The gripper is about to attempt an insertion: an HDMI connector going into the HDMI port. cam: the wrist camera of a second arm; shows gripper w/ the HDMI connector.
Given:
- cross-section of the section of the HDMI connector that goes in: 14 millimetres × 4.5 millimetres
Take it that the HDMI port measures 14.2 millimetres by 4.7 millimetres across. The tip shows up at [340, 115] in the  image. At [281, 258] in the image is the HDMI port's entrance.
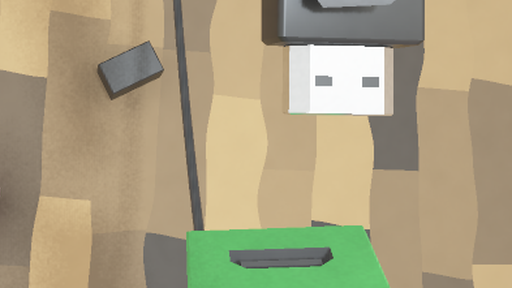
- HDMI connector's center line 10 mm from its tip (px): [340, 37]
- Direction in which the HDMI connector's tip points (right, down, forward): [-0.02, 1.00, -0.02]
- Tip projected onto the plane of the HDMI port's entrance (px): [336, 256]

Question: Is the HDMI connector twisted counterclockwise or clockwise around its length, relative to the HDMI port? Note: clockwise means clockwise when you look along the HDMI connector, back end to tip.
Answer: Counterclockwise

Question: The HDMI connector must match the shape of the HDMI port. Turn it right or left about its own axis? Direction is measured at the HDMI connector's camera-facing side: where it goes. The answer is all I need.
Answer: Left

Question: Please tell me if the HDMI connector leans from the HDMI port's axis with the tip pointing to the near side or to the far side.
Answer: Near side

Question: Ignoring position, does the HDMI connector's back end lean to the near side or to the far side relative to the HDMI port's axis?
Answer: Far side
